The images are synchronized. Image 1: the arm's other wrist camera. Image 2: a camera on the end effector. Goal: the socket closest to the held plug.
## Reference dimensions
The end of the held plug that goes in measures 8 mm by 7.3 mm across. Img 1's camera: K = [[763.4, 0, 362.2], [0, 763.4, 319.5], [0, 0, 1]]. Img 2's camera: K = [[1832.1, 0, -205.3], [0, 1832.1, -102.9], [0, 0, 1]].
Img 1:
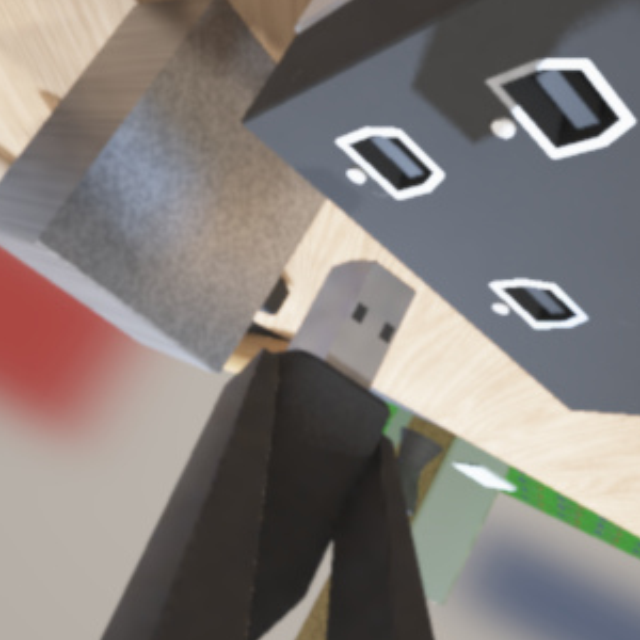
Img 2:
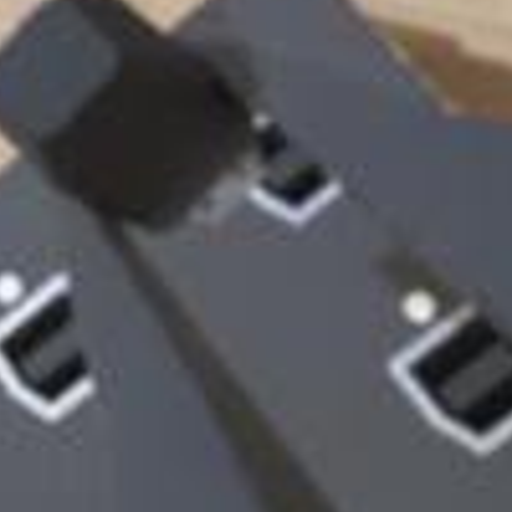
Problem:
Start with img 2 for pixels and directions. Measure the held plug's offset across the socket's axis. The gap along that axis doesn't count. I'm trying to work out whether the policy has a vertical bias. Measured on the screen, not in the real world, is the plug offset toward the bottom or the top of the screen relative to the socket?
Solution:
Bottom
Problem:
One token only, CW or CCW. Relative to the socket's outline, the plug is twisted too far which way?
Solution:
CCW
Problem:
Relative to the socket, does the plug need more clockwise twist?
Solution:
Yes.
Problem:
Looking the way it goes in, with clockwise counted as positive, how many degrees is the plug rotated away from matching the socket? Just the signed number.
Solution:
-7
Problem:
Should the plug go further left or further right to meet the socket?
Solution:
right
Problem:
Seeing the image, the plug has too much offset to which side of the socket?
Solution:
The left
